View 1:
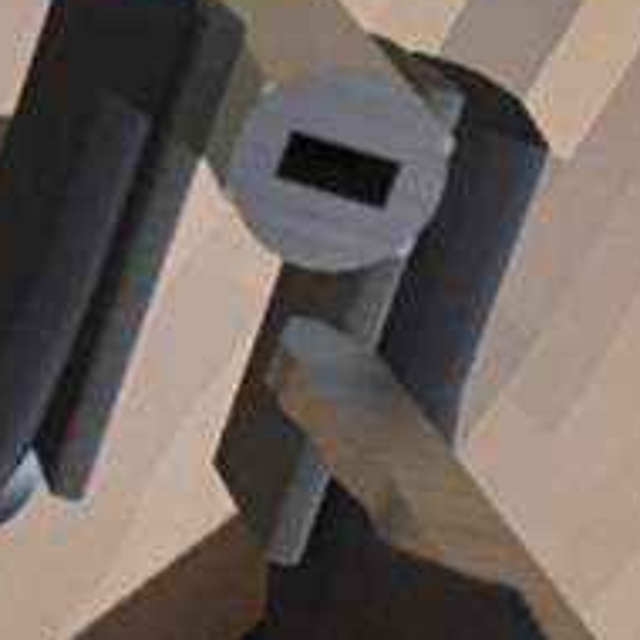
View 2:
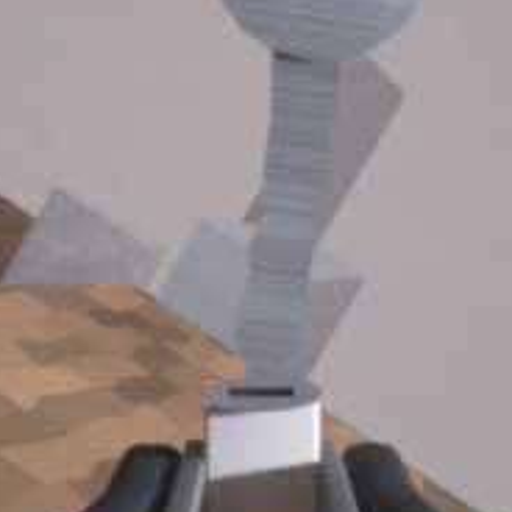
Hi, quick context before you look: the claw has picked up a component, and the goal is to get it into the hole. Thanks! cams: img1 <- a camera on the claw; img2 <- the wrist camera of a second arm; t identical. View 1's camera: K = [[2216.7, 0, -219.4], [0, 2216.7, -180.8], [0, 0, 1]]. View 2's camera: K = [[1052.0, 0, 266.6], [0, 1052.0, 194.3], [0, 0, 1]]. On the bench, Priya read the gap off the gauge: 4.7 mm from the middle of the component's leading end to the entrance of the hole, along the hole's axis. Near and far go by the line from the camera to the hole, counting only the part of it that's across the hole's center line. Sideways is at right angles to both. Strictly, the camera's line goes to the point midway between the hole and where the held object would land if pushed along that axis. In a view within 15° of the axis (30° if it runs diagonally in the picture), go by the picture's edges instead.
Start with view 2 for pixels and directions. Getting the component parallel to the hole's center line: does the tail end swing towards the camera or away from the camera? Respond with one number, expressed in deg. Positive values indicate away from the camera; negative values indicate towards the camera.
0
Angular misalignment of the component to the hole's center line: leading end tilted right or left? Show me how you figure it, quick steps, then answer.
Leading end at [259, 372]
30 mm back along its center line: [305, 52]
If it were straight, that would be at [259, 49]
The difference has a component of 46.3 px right
At about 11.09 px/mm, that's 46.3 / 11.09 = 4.2 mm
Its tail end leans asin(4.2 / 30) = 8° that way, so its leading end points left
Final answer: left
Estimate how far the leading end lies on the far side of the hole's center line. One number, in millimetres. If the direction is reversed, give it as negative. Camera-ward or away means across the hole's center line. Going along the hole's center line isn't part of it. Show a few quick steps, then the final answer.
View 2: leading end at [259, 372], hole at [261, 392]
View 1: leading end at [299, 340], hole at [337, 169]
Let g be the gap along the axis, d the offset away from view 2's camera, and s the offset to the right in view 2
s ≈ -0.2 mm
In view 2 it looks 1.8 mm out along the axis: 0.95 g + 0.3 d = 1.8
In view 1 it looks -6.9 mm across the axis (right is positive): 0.78 d + 0.63 s = -6.9
Solving: g = 4.6 mm, d = -8.7 mm
Final answer: -8.7
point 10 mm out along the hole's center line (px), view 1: [384, 241]
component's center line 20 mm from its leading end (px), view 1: [449, 551]
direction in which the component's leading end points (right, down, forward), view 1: [-0.13, -0.27, 0.95]
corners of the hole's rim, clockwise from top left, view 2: [228, 388], [293, 388], [294, 397], [227, 397]
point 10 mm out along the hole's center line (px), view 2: [261, 297]
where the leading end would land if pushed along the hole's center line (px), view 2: [259, 421]
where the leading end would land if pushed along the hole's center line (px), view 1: [280, 303]
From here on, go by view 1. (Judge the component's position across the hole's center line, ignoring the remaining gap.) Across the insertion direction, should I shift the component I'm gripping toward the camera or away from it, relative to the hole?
I should shift it toward the camera.
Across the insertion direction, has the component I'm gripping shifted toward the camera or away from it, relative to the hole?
It has shifted away from the camera.
